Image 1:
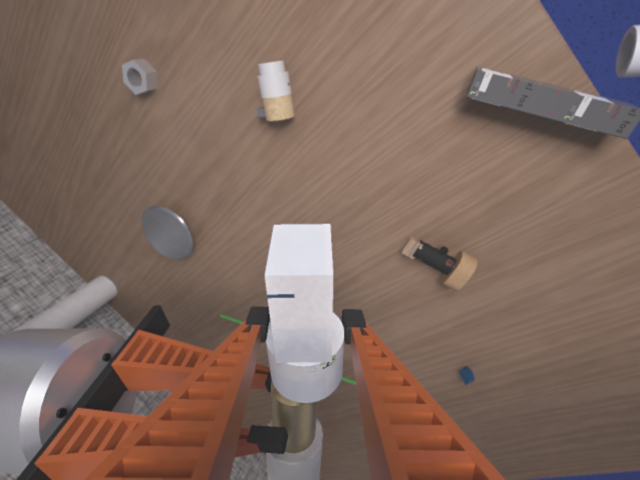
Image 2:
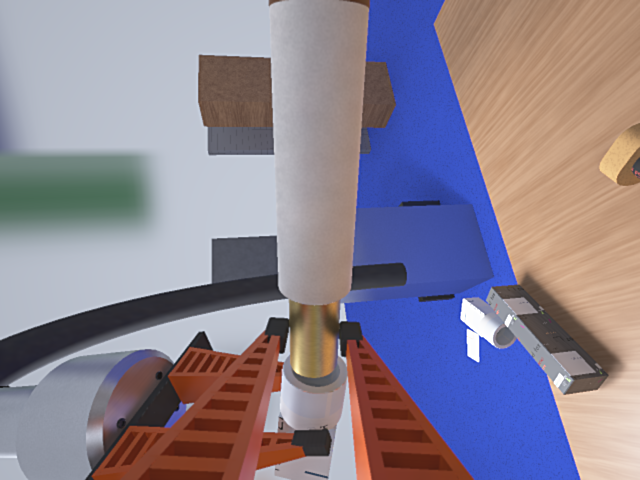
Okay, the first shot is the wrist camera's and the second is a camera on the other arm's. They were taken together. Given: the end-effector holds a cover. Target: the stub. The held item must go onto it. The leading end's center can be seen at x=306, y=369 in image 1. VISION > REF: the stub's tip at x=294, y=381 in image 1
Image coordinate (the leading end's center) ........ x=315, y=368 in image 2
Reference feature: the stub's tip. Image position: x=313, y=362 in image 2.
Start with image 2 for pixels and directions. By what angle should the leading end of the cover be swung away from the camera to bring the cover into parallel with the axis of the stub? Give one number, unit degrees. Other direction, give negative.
-2

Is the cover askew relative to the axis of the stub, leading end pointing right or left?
right

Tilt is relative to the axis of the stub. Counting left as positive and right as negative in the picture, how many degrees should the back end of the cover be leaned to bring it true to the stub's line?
-4°

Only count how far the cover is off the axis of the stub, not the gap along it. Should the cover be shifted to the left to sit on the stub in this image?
Yes

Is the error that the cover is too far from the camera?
Yes
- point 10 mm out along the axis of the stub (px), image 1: x=295, y=366
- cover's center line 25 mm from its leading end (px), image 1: x=304, y=331
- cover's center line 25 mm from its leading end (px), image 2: x=311, y=406
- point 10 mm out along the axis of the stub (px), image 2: x=313, y=379
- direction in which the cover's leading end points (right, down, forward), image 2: [0.10, -0.92, -0.37]
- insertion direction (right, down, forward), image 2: [0.02, -0.91, -0.41]
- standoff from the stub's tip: 8 mm
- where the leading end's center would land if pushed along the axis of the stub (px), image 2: x=315, y=355
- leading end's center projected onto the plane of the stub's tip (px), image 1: x=306, y=381
